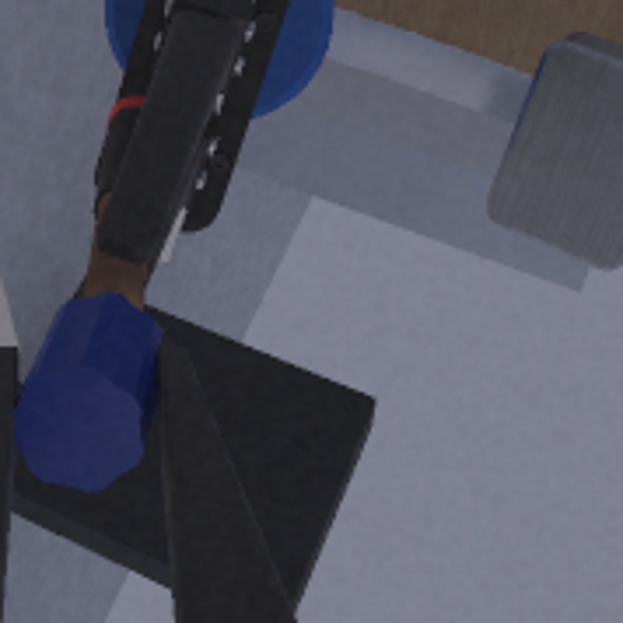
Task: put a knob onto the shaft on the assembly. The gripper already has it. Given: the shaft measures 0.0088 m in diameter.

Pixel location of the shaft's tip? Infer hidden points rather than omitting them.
(112, 311)
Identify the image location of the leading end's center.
(104, 348)
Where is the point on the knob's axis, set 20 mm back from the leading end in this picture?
(78, 423)
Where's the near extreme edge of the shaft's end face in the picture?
(115, 283)
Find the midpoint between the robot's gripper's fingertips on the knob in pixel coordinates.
(87, 370)
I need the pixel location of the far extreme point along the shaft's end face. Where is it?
(108, 339)
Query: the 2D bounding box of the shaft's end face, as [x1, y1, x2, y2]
[81, 283, 143, 339]
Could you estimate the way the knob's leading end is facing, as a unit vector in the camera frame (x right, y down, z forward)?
[0.16, -0.23, 0.96]
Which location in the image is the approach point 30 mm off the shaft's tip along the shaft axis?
(97, 428)
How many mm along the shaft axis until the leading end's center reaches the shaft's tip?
17.5 mm
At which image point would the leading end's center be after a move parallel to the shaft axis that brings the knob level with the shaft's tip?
(112, 286)
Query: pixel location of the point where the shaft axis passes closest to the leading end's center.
(104, 375)
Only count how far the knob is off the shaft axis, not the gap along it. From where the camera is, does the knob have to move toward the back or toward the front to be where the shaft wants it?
back
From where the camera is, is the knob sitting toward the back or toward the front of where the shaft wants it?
front
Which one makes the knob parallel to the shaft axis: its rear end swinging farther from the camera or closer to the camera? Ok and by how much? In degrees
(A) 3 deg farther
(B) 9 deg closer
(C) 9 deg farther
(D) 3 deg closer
A
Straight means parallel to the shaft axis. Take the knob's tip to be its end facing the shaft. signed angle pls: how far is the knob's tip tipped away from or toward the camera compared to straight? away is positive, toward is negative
+3°
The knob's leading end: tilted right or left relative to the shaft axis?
Right
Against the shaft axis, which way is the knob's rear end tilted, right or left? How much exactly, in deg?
Left, 5 deg
